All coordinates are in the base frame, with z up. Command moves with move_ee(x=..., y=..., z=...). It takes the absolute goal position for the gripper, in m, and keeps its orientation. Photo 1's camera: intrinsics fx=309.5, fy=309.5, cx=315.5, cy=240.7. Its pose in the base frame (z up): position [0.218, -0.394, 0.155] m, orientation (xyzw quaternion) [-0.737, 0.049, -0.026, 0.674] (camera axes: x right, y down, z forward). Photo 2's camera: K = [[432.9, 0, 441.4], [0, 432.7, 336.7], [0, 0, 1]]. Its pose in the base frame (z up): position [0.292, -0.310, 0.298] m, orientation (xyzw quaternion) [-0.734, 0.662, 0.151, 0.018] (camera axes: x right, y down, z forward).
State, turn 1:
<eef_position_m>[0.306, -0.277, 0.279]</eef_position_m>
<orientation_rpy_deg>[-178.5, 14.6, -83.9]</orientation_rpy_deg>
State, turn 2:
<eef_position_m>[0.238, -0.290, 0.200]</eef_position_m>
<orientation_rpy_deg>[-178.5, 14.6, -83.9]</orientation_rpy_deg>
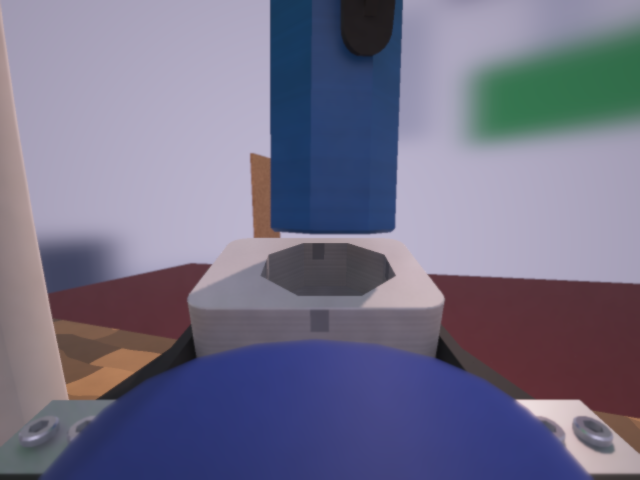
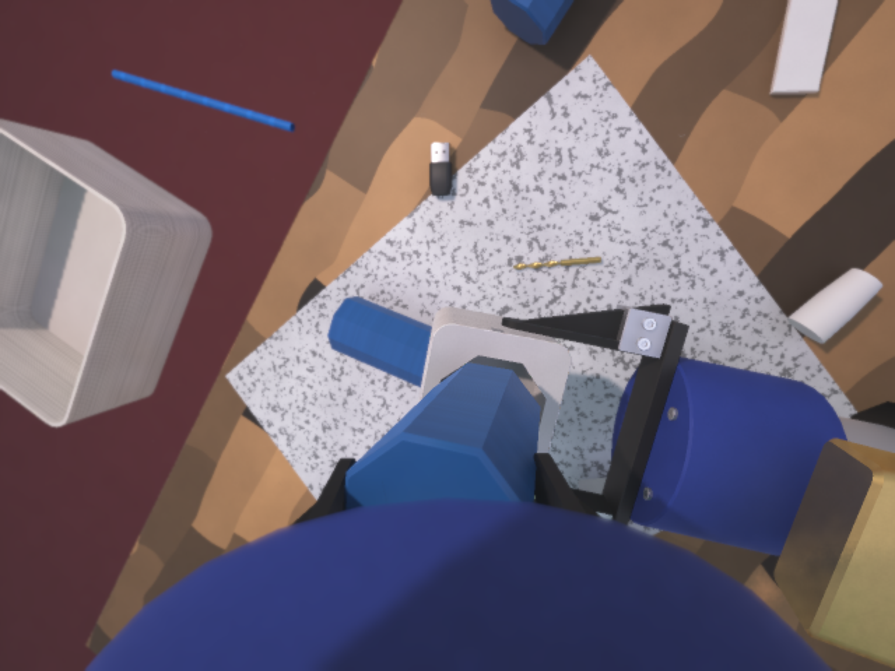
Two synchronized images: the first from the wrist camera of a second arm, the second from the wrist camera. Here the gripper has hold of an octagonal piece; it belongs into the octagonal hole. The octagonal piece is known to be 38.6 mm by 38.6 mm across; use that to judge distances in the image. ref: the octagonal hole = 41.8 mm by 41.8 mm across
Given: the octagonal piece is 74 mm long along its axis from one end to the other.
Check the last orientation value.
[-178.5, 14.6, -83.9]

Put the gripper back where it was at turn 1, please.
move_ee(x=0.306, y=-0.277, z=0.279)

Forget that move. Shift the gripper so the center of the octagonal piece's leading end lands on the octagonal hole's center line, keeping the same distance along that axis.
move_ee(x=0.237, y=-0.293, z=0.199)
